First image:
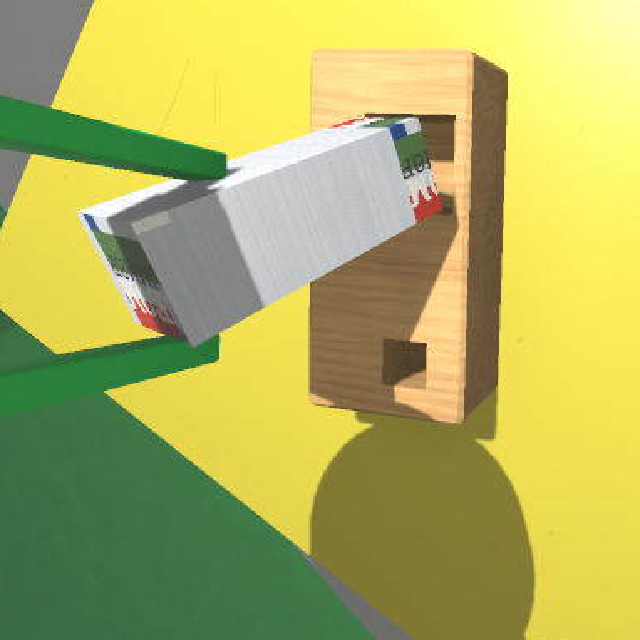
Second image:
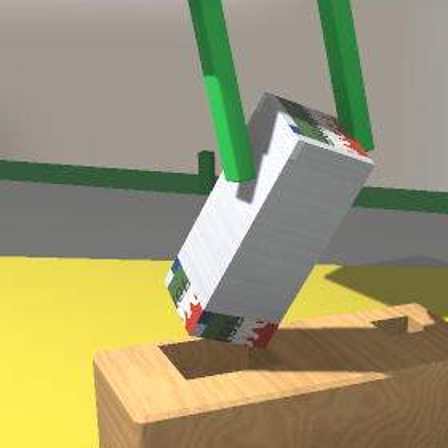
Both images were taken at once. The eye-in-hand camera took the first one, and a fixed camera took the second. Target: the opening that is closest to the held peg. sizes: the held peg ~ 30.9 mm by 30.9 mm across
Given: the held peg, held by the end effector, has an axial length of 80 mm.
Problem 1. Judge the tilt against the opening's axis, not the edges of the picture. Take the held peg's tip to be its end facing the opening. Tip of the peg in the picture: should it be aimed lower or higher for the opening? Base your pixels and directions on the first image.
lower
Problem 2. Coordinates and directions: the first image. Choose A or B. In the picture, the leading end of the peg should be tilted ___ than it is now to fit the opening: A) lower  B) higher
A
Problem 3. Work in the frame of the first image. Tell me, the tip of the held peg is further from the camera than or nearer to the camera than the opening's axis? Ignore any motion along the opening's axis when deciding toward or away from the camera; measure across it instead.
Nearer
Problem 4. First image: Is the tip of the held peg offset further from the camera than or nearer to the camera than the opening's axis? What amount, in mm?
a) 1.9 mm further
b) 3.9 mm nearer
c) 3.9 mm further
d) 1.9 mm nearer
b
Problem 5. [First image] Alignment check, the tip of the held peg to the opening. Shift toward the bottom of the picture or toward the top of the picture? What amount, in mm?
0.1 mm up
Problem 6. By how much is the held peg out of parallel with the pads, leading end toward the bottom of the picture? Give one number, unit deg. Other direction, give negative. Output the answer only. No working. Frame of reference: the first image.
-27
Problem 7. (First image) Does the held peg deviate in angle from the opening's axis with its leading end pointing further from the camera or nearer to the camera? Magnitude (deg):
21 degrees nearer
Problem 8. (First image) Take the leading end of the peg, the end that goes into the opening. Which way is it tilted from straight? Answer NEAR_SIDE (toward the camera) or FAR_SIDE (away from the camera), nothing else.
NEAR_SIDE
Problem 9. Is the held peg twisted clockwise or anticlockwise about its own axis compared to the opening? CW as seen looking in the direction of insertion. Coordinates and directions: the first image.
Anticlockwise
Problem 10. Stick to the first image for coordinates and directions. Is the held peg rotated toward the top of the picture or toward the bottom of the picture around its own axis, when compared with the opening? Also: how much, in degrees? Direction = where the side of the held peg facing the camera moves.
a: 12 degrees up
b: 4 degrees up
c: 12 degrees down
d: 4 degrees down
b
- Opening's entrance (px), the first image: (408, 163)
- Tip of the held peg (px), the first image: (398, 163)
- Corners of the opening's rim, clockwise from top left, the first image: (364, 112), (455, 115), (452, 215), (363, 209)
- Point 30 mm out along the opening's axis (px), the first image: (359, 160)
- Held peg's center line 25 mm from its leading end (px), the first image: (334, 190)
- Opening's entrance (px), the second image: (219, 354)
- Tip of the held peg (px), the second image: (214, 314)
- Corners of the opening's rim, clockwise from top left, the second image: (157, 345), (248, 332), (283, 363), (186, 380)
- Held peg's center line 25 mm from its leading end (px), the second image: (245, 260)
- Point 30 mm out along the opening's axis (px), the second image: (216, 275)
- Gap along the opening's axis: 14.0 mm
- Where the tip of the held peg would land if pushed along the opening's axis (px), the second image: (215, 350)
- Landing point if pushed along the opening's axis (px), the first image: (418, 164)
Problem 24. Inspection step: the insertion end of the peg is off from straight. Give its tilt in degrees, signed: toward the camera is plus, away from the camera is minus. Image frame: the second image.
-14°
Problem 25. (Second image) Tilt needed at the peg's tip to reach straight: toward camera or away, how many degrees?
Toward, 14°
